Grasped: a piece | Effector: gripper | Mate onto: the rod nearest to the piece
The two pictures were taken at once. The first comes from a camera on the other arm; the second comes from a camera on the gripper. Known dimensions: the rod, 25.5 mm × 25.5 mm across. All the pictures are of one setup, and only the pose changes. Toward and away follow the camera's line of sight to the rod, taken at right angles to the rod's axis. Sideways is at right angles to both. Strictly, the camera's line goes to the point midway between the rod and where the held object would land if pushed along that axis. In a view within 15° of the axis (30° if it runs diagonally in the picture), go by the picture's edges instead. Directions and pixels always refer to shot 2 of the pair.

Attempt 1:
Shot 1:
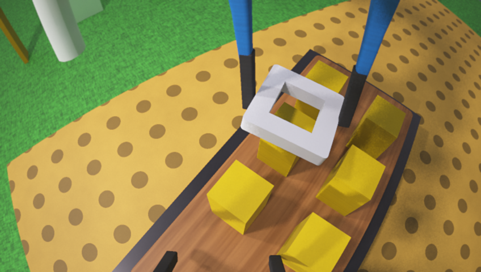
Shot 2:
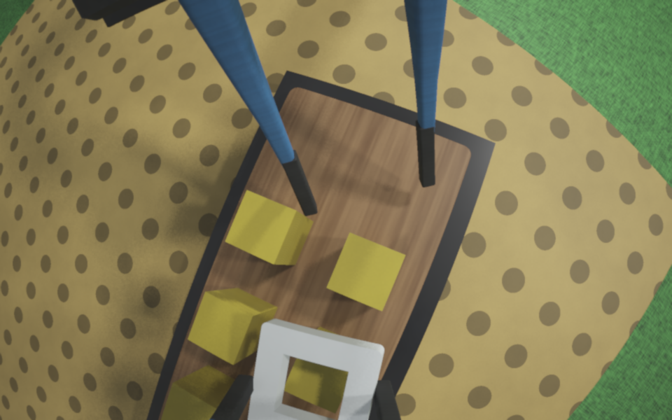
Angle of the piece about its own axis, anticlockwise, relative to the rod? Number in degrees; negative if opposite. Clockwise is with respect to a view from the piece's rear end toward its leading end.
+11
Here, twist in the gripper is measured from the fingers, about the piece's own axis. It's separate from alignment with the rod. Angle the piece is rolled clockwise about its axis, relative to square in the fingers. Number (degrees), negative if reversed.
+10
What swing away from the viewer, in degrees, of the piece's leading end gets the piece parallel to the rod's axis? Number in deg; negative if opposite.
+6
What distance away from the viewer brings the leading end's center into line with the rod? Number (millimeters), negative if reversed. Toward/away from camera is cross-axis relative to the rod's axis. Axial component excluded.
-0.1
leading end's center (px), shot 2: (316, 385)

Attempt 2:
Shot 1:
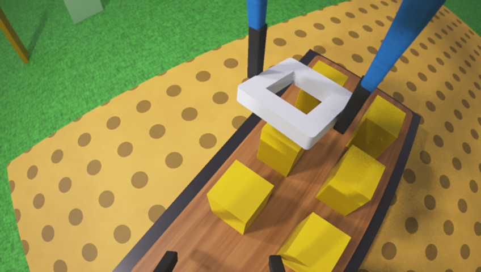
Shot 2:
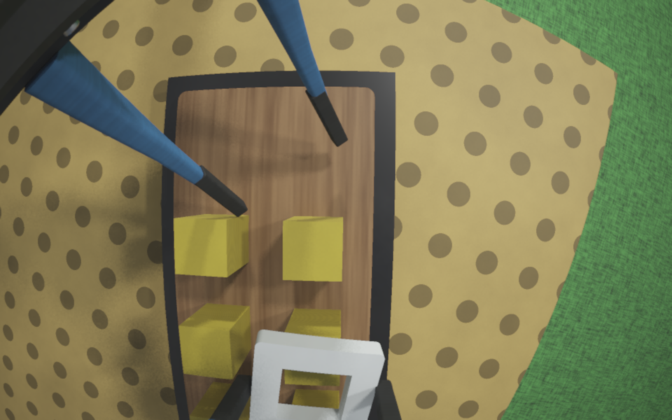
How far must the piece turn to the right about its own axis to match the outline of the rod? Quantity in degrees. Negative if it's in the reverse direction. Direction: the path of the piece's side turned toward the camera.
-8
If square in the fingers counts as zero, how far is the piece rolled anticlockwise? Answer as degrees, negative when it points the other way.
-9
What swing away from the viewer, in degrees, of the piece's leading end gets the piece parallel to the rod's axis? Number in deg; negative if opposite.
+10
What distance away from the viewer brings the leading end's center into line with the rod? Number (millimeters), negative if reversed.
-1.1
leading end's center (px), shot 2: (312, 383)

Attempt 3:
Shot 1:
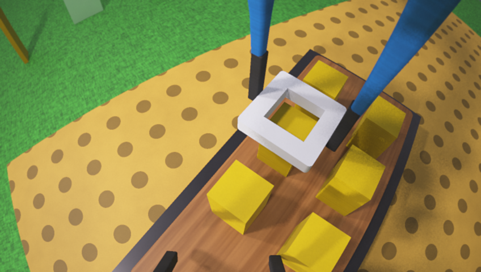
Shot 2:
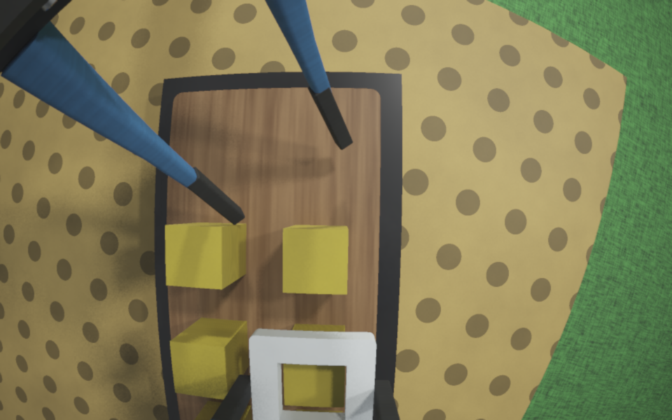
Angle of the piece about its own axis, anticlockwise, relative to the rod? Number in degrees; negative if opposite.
0
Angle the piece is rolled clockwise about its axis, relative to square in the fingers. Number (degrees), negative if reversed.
0
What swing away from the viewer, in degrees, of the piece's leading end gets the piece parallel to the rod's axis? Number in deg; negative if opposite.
0
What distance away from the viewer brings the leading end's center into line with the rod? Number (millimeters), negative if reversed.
0.0
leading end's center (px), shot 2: (313, 384)

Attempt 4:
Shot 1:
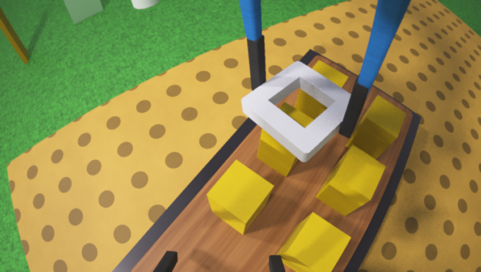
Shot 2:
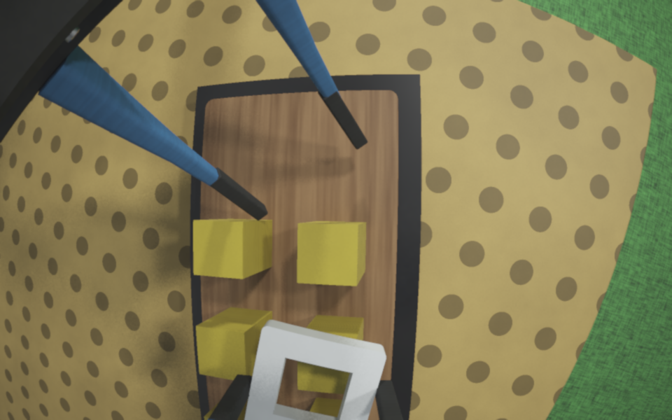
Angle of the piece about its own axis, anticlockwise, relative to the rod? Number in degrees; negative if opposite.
-12
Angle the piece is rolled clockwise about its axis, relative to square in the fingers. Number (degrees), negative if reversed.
+12
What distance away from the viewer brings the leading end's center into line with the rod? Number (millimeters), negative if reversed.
-2.4
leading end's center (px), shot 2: (313, 384)

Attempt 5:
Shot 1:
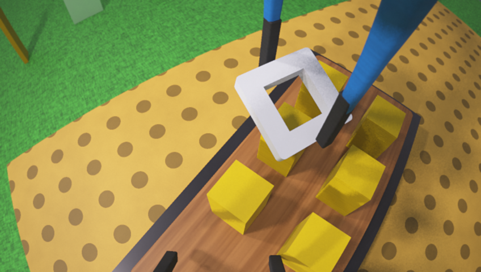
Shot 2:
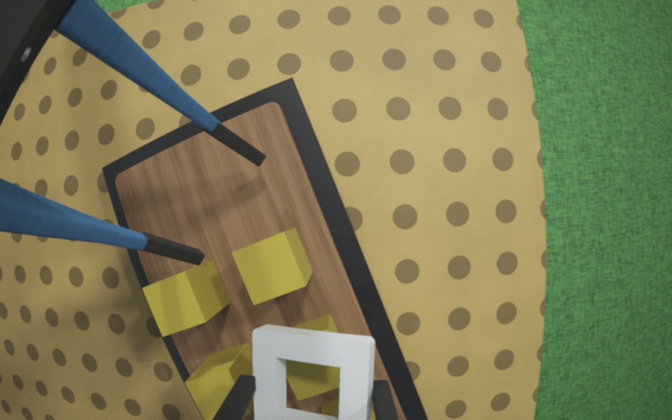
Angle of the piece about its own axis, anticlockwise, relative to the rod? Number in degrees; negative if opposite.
-23
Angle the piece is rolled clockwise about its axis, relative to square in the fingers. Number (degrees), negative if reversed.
+1
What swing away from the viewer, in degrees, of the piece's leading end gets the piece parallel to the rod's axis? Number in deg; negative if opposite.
-1
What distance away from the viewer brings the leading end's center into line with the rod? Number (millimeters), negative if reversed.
+2.3
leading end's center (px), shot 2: (315, 385)
